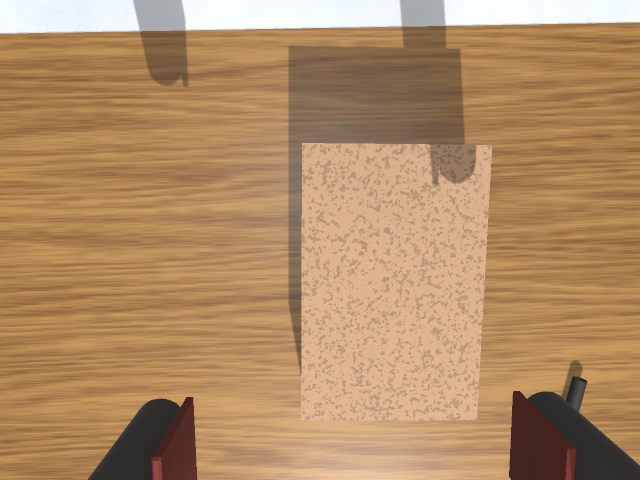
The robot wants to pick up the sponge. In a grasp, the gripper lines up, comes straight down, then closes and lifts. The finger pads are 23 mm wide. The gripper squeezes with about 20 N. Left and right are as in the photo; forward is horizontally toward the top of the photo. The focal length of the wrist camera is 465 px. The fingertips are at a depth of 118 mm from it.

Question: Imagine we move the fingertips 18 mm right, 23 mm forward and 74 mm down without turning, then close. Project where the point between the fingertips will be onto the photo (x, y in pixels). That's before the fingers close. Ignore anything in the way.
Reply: (381, 282)

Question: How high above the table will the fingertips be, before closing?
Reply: 8 mm

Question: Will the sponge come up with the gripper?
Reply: Yes.

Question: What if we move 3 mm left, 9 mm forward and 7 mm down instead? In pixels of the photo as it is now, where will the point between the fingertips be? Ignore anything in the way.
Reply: (341, 390)

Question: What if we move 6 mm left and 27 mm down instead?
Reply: (326, 389)

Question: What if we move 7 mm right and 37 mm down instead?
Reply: (363, 375)

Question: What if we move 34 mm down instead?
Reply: (344, 379)

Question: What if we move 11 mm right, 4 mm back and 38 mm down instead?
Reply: (375, 386)

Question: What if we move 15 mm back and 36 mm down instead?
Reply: (343, 419)
